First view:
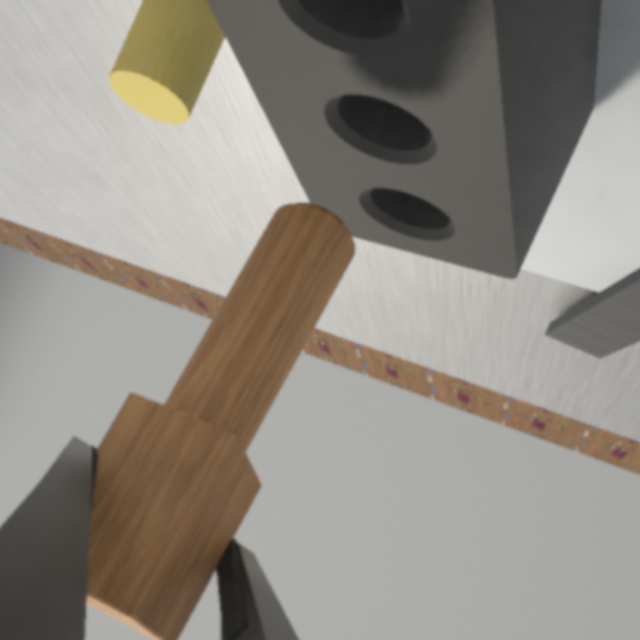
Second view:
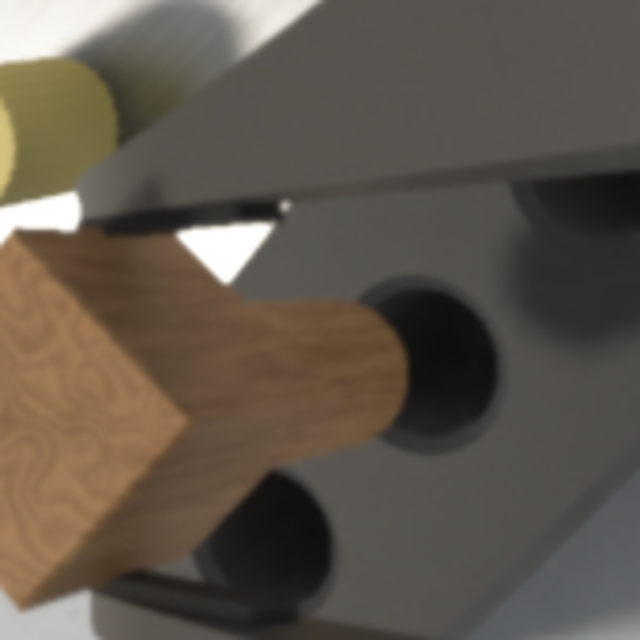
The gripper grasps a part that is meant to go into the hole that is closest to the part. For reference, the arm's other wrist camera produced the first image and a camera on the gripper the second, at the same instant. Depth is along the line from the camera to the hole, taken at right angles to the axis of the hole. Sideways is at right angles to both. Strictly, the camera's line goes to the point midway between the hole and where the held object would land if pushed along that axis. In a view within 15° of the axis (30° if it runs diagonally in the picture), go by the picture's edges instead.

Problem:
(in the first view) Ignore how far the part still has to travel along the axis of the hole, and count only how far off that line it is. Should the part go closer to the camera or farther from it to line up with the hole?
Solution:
Farther

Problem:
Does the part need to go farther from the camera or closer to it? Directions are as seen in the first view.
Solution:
Farther from the camera, by 1 mm.

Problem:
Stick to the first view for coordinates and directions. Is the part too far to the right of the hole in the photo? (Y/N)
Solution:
N

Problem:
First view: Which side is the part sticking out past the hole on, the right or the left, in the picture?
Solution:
left

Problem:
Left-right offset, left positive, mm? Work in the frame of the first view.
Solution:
3 mm

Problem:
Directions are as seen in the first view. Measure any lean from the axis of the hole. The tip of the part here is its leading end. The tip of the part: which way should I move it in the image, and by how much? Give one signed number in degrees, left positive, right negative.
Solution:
5°

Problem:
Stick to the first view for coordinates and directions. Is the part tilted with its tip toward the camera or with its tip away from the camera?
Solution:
It's tilted 11° with its tip away from the camera.

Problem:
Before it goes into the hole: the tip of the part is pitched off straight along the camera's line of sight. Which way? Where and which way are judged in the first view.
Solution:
Away from the lens

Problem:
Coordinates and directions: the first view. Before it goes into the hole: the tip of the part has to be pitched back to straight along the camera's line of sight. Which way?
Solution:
Toward the lens
